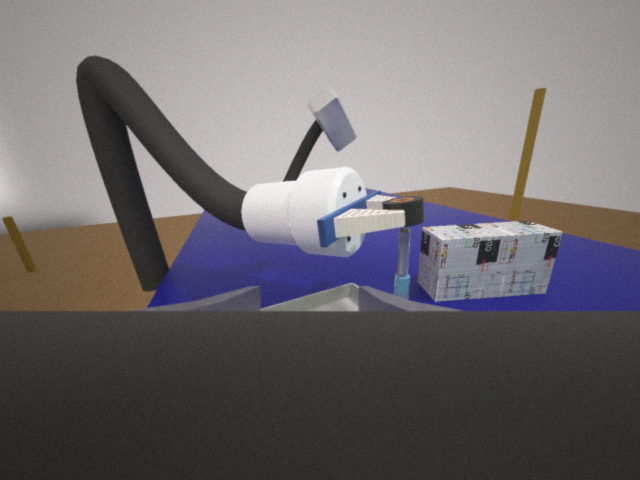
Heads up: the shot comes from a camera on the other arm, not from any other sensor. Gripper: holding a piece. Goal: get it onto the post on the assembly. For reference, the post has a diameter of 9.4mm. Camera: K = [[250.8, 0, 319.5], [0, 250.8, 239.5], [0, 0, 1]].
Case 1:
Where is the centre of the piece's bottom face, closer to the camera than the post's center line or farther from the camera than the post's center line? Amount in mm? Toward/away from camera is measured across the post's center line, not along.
Unclear from this view: somewhere between 8.0 mm closer and 5.0 mm farther. I'd look again from closer, or from another side.
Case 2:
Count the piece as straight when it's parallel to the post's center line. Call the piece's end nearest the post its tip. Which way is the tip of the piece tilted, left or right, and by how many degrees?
Right, 8 degrees
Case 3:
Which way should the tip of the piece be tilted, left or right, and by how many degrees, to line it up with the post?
Left, 8 degrees
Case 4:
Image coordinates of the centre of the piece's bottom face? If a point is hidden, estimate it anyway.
(404, 222)
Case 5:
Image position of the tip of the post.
(405, 228)
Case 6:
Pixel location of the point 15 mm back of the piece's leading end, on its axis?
(402, 205)
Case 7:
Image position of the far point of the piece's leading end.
(404, 218)
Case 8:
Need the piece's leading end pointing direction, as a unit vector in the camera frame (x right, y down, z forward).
[0.17, 0.95, 0.26]
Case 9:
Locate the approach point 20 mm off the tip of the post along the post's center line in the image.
(406, 205)
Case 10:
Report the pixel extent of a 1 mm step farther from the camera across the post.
0.3
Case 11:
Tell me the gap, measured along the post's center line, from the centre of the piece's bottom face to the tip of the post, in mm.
5.6 mm
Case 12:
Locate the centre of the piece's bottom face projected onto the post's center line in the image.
(405, 222)
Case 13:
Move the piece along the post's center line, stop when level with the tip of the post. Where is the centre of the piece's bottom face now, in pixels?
(403, 228)
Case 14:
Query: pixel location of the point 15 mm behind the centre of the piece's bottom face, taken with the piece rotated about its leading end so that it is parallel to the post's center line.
(405, 204)
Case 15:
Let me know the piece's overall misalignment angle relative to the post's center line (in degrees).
8 degrees
